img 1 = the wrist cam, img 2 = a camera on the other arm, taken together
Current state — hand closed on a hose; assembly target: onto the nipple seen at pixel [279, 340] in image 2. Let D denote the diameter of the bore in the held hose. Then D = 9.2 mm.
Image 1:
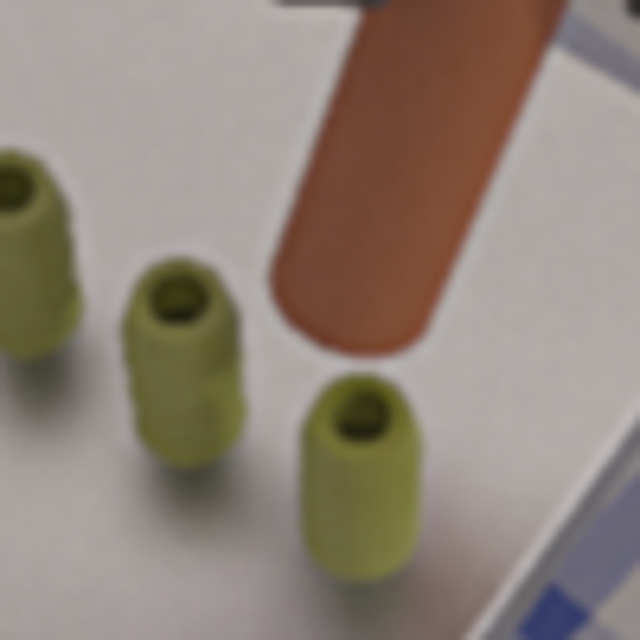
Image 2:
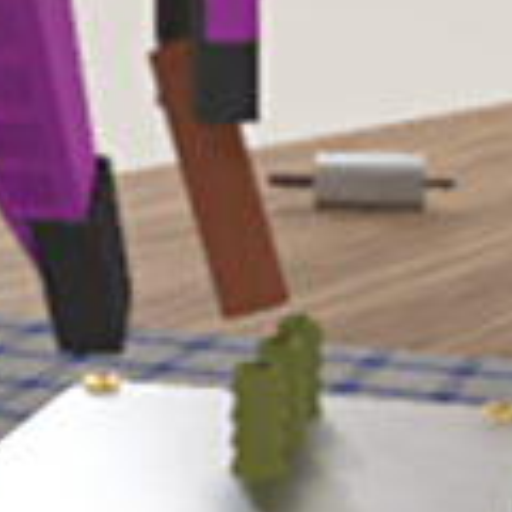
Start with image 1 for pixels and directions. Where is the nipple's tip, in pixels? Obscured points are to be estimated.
x=178, y=299

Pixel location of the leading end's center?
x=350, y=294

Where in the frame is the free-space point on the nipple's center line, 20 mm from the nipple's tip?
x=164, y=143

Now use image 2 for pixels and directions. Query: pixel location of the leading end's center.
x=256, y=311

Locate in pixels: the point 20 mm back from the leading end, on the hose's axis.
x=223, y=194

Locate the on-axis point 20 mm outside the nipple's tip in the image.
x=280, y=217

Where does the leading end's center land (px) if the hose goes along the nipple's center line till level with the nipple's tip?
x=256, y=324

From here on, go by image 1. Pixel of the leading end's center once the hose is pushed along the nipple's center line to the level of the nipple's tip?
x=350, y=310

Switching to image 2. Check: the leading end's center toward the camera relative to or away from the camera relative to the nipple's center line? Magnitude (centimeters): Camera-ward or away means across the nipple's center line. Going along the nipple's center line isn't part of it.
Away, 1.12 cm

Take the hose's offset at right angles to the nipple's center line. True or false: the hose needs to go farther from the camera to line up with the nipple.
False

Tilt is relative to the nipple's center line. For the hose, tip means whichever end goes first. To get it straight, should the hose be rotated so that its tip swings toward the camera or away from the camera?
Away from the camera

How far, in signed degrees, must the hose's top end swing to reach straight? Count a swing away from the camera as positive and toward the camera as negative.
-9°

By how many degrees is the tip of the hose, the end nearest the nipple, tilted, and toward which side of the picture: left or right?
16° to the right

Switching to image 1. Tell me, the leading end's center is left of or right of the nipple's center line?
Right
